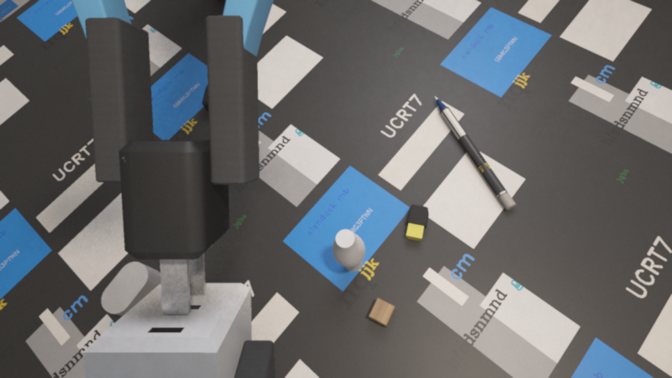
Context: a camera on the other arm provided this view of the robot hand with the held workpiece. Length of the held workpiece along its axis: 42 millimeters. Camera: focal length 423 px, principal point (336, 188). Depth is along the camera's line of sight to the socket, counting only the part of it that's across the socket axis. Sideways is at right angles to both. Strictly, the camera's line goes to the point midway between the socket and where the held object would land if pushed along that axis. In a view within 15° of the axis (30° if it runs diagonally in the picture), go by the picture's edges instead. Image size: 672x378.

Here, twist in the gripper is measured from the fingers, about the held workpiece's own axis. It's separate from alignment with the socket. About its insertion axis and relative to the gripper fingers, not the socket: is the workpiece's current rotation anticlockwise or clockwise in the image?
anticlockwise
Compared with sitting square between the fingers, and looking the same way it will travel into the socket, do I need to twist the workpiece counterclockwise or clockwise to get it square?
clockwise
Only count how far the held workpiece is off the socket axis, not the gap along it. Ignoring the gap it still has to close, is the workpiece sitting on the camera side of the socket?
No
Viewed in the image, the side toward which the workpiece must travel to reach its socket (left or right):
Left
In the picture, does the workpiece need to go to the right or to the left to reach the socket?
It needs to go to the left.
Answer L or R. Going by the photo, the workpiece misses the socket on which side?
R
